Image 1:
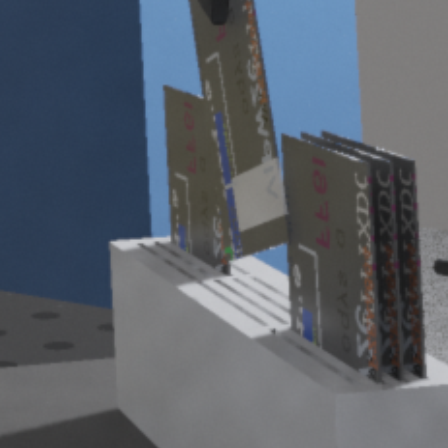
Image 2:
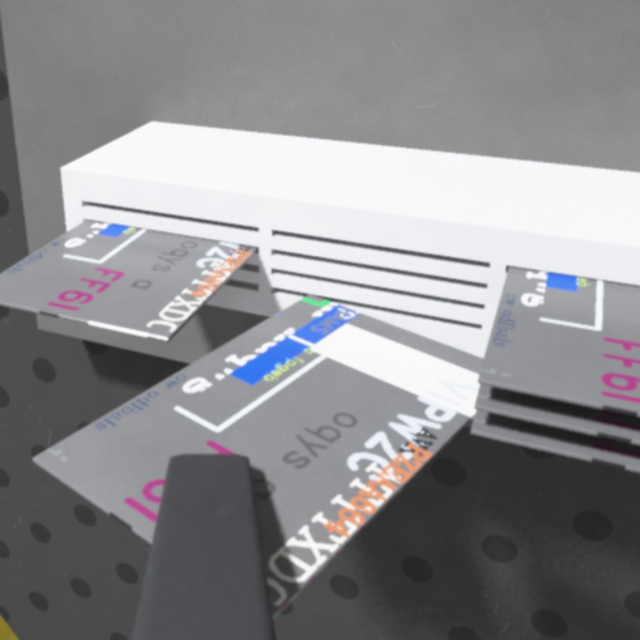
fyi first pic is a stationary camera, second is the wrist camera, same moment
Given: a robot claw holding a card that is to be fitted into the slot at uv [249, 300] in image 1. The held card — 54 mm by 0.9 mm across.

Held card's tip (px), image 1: (257, 252)
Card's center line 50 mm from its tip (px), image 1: (230, 74)
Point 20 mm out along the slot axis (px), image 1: (245, 229)
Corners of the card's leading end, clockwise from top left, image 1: (228, 262), (287, 242), (290, 242), (231, 262)
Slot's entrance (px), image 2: (372, 288)
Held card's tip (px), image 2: (404, 330)
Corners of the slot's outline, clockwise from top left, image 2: (272, 267), (484, 304), (482, 312), (271, 275)
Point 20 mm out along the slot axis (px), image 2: (351, 324)
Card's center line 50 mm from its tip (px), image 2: (273, 428)
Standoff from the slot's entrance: 16 mm
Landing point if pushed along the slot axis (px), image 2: (418, 301)
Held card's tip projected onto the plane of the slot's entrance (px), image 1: (260, 310)
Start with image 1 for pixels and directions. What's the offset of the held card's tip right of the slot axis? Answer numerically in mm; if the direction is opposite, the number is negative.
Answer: 3
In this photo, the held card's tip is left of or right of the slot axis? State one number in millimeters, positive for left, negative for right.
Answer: -3
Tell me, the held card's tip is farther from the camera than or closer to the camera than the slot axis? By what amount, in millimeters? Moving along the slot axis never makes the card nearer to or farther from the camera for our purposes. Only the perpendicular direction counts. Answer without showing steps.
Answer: Closer, 11 mm
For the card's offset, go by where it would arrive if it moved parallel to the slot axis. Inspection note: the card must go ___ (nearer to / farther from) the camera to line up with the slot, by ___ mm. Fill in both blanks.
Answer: Farther from, 11 mm
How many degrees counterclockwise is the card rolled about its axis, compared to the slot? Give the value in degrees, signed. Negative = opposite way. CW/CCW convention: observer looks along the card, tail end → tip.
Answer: -1
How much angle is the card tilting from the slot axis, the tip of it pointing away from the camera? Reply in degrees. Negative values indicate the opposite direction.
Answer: -16
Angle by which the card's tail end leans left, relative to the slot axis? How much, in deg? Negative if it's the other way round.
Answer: 6
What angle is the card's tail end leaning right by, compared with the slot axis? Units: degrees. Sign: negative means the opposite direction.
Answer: -6
